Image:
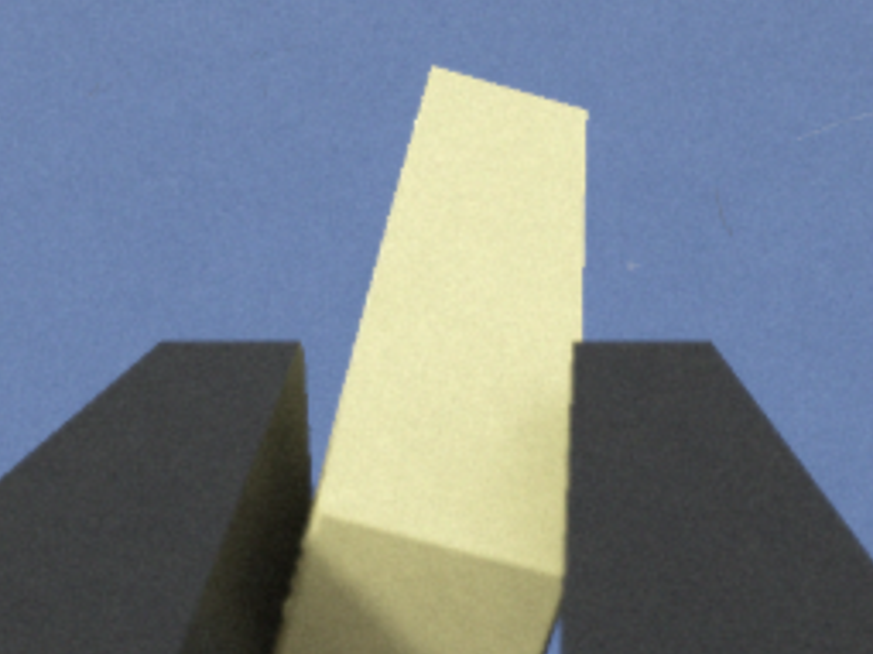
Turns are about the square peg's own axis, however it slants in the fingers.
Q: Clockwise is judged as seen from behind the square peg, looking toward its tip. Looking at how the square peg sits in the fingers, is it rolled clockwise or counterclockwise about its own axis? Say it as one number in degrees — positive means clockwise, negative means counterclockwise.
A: 17
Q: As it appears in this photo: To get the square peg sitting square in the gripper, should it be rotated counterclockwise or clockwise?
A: Counterclockwise
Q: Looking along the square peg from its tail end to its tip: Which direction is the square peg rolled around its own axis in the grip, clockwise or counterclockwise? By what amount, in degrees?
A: Clockwise, 17°
